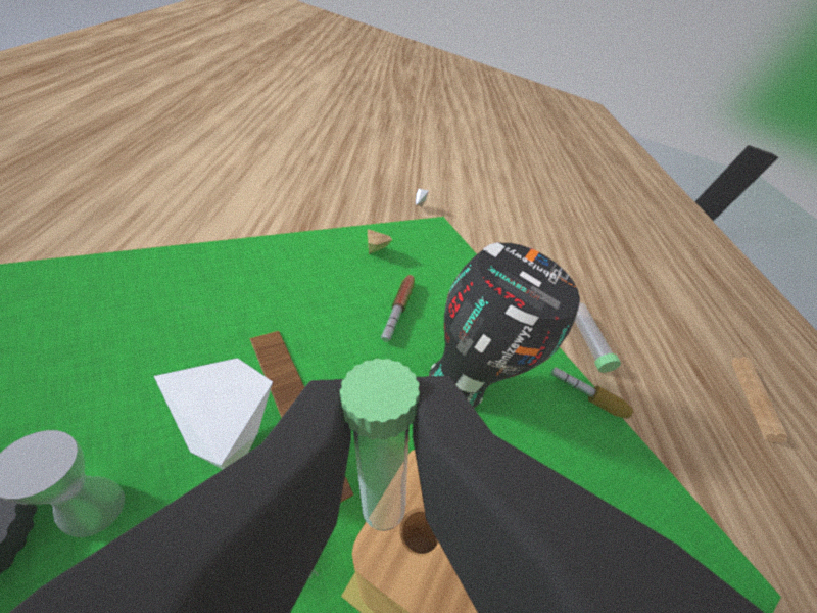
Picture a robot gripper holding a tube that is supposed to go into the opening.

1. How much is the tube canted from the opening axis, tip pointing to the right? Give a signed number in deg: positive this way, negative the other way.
0

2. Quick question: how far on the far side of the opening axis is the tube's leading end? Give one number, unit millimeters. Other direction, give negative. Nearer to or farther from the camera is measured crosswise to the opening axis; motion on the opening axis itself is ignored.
-4

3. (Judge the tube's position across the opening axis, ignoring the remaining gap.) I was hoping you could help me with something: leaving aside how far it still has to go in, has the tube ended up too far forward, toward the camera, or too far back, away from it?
forward

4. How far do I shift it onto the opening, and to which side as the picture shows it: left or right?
12 mm to the right

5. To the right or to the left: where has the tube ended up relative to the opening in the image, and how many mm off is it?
To the left, 12 mm
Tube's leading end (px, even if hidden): [384, 508]
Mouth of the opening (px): [421, 530]
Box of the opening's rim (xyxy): [402, 510, 440, 552]
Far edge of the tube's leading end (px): [386, 489]
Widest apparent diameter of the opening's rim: 43 px
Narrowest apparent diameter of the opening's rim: 38 px
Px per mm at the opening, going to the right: 2.8
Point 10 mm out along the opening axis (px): [423, 519]
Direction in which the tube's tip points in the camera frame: [-0.03, 0.78, 0.63]
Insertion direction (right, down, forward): [-0.03, 0.78, 0.63]
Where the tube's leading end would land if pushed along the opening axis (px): [385, 541]
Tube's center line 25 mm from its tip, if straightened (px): [382, 467]
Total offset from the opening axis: 13 mm
